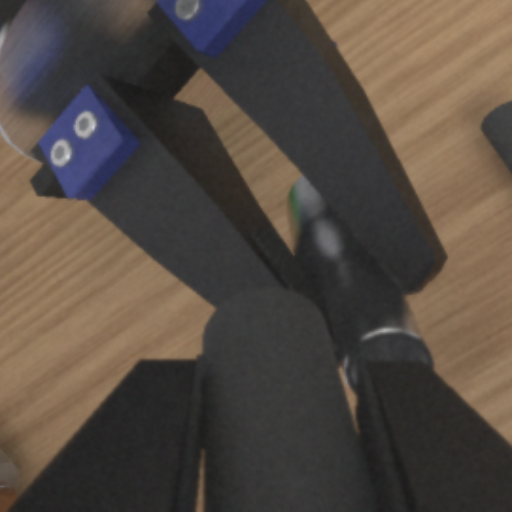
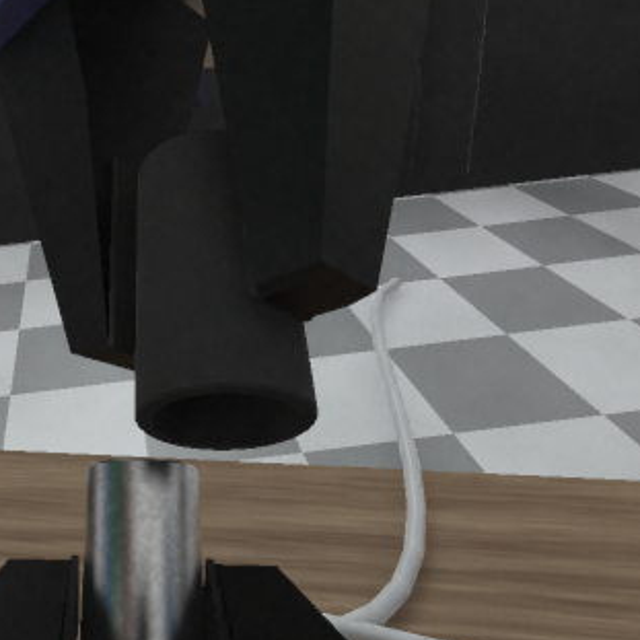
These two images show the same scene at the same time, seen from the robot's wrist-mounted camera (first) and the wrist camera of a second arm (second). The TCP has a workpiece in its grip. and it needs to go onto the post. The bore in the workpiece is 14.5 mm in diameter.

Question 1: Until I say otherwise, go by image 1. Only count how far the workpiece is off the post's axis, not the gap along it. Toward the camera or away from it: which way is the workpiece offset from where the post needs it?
Toward
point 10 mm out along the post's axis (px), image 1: x=409, y=426

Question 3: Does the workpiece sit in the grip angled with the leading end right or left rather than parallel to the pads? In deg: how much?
left, 5.2 degrees
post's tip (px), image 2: x=142, y=470
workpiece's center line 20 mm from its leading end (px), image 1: x=284, y=474
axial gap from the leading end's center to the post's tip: 1 mm
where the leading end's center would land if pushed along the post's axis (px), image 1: x=264, y=333
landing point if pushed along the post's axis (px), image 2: x=225, y=432
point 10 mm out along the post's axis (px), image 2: x=142, y=390

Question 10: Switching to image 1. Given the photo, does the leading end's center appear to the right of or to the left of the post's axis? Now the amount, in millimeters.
left, 17 mm

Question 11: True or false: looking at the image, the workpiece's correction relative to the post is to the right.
True
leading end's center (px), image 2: x=224, y=422

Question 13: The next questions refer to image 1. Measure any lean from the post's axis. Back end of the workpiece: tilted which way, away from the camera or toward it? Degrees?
Away from the camera, 4.1°
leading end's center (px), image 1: x=264, y=338
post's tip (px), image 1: x=389, y=369
